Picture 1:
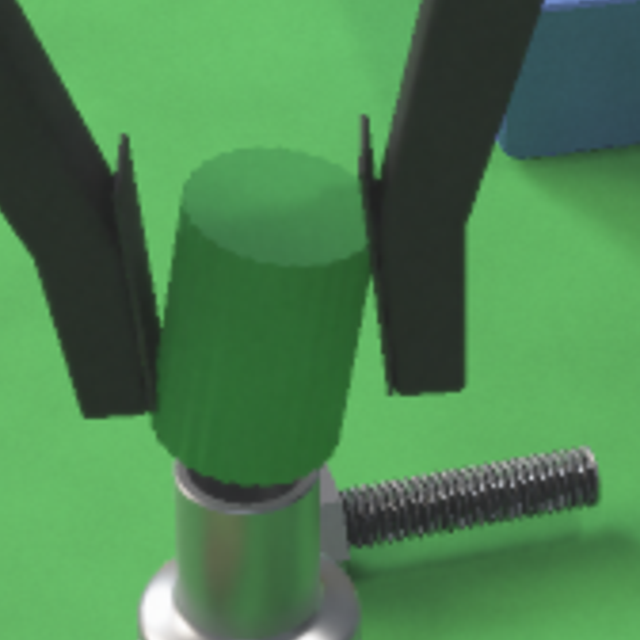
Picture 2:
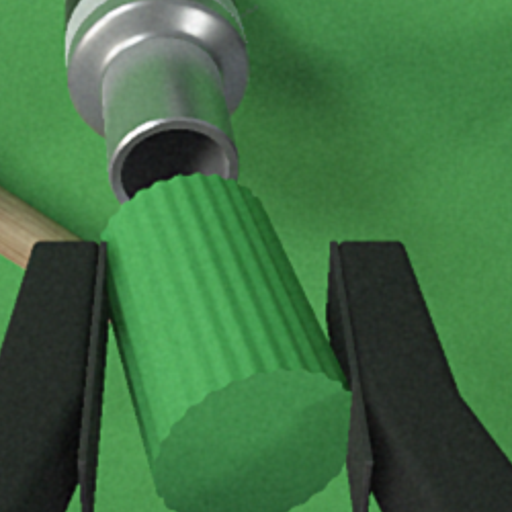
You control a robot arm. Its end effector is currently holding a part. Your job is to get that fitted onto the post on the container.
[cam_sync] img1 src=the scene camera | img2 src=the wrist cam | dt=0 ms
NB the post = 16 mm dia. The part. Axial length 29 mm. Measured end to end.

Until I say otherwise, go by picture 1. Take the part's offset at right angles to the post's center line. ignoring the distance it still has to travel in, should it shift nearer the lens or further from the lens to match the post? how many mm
further from the lens, 4 mm

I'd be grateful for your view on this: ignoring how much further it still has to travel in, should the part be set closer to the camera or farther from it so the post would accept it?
farther

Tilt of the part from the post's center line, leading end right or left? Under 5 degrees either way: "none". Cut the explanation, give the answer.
left

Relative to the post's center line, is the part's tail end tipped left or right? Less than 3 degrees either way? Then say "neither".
right
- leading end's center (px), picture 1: (244, 422)
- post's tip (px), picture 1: (246, 464)
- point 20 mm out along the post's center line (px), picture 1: (244, 317)
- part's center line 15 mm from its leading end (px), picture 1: (263, 311)
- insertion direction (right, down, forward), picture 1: [0.00, 0.86, 0.51]
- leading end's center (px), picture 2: (183, 246)
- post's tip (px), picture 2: (174, 173)
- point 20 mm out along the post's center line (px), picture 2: (193, 293)
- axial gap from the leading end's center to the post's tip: 9 mm
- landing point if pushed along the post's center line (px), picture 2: (175, 196)
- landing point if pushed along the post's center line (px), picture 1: (246, 486)

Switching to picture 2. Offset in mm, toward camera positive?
-4 mm

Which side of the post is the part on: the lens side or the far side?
the far side
